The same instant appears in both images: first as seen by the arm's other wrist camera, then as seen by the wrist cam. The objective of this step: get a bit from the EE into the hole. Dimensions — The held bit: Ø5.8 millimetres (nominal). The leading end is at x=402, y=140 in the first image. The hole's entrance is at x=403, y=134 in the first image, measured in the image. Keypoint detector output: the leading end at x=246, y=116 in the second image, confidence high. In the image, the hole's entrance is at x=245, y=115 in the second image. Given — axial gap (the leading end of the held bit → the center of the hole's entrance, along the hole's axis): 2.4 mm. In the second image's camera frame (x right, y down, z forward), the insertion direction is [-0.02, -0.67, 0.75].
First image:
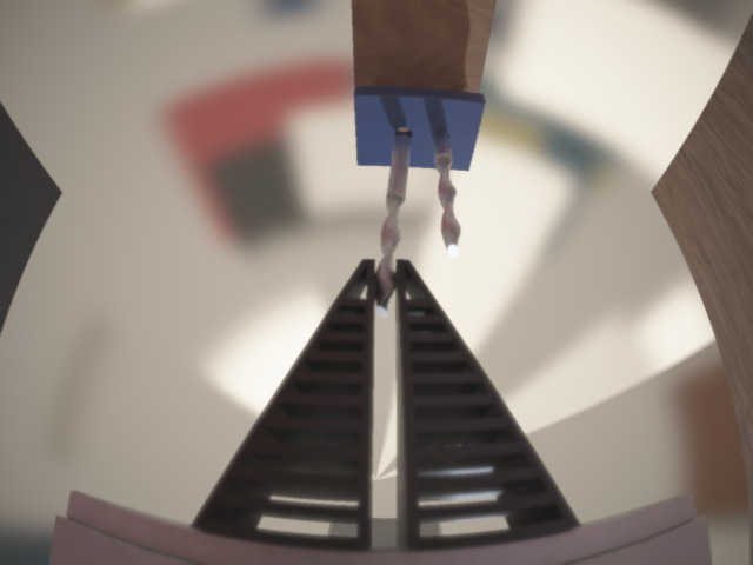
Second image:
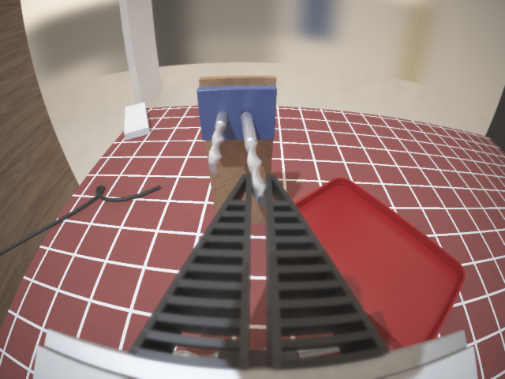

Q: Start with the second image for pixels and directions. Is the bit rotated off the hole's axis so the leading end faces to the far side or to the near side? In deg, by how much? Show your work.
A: Leading end at x=246, y=116
50 mm back along its center line: x=256, y=171
If it were straight, that would be at x=246, y=170
The difference has a component of 1.2 px to the far side
At about 2.05 px/mm, that's 1.2 / 2.05 = 0.6 mm
Its rear end leans asin(0.6 / 50) = 1° that way, so its leading end points to the near side
Answer: 1° to the near side
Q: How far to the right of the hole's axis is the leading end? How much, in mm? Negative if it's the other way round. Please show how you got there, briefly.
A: Leading end at x=246, y=116, hole at x=245, y=115
Gap along the axis ≈ 2.4 mm
Pushed straight in, it lands at x=246, y=114
Its miss has a component of 0.4 px right
Scale that way ≈ 1.78 px/mm
Offset = 0.4 / 1.78 = 0.2 mm
Answer: 0.2
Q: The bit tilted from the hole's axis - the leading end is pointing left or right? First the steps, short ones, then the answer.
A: Leading end at x=246, y=116
50 mm back along its center line: x=256, y=171
If it were straight, that would be at x=246, y=170
The difference has a component of 9.6 px right
At about 2.58 px/mm, that's 9.6 / 2.58 = 3.7 mm
Its rear end leans asin(3.7 / 50) = 4° that way, so its leading end points left
Answer: Left
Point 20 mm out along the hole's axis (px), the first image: x=403, y=171
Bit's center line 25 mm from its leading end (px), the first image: x=397, y=188
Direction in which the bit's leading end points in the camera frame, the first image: [0.12, -0.85, 0.52]
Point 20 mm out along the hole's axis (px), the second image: x=245, y=132
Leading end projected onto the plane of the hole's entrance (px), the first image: x=402, y=136
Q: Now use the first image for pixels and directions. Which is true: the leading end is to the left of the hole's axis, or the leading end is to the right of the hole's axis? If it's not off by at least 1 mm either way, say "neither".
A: neither
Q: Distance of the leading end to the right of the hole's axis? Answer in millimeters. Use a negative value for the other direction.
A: -0.3
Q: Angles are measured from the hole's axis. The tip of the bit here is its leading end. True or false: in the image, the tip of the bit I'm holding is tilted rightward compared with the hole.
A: True
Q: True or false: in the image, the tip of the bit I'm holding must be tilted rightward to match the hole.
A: False
